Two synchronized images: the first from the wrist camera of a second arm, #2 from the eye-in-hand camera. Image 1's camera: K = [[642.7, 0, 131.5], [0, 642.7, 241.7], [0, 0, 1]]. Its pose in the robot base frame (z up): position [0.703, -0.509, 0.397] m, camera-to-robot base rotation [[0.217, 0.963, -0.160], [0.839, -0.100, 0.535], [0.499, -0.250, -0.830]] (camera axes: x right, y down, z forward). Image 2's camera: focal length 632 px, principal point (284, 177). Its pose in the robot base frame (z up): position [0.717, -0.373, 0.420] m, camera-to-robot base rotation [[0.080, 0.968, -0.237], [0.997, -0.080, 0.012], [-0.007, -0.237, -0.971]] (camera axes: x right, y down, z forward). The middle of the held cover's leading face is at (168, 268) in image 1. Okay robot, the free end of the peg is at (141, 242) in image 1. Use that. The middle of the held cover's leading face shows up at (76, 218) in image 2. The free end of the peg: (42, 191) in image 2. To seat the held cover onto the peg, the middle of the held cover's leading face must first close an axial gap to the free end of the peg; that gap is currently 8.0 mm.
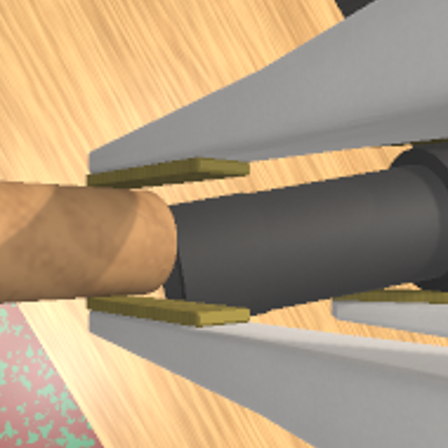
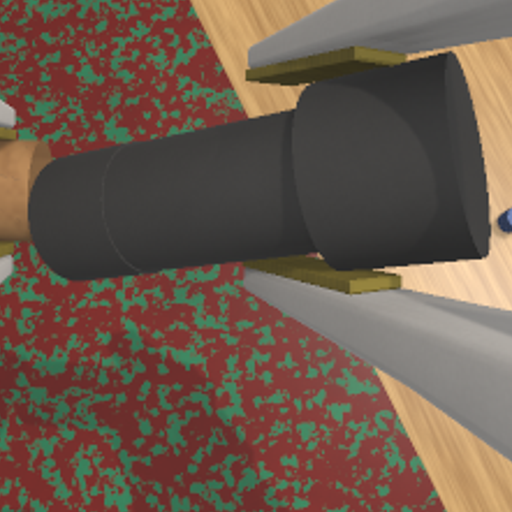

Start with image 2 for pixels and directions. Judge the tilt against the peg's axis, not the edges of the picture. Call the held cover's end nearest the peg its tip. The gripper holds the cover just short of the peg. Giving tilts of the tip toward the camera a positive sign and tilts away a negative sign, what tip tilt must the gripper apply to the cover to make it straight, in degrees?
+32°
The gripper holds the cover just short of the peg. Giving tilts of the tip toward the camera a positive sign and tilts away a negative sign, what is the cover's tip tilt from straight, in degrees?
-32°
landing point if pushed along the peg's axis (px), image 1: (142, 269)
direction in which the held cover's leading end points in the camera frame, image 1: [-0.98, 0.18, -0.12]
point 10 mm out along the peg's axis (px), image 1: (174, 242)
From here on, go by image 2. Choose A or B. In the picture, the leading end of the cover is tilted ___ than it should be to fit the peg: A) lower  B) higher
A
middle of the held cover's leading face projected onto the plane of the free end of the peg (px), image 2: (41, 217)
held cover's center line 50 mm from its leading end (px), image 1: (366, 231)
